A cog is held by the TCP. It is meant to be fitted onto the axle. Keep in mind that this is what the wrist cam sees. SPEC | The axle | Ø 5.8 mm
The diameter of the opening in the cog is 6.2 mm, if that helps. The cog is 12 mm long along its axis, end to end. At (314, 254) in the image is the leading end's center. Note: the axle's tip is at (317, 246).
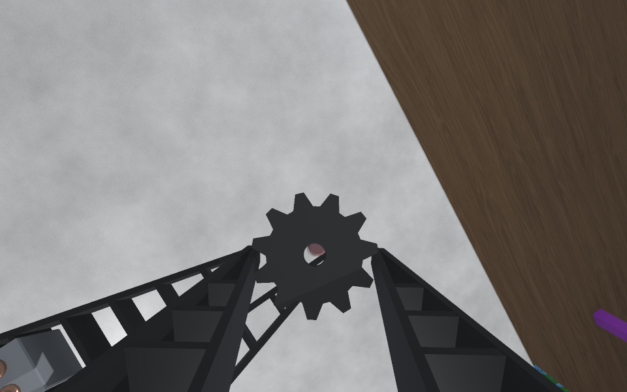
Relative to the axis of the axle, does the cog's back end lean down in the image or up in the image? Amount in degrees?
0.1° up
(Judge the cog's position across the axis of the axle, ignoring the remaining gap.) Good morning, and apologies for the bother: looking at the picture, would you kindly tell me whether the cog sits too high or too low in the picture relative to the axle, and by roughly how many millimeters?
Too low, by 2 mm
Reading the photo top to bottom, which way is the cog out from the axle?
Toward the bottom
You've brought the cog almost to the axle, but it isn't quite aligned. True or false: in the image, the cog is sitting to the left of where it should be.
True
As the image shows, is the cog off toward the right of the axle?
No
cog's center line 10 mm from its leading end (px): (314, 254)
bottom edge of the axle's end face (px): (317, 254)
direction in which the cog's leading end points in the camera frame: [0.00, 0.13, 0.99]
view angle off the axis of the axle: 1.0°
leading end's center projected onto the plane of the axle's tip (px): (314, 254)
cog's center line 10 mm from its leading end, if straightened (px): (314, 254)
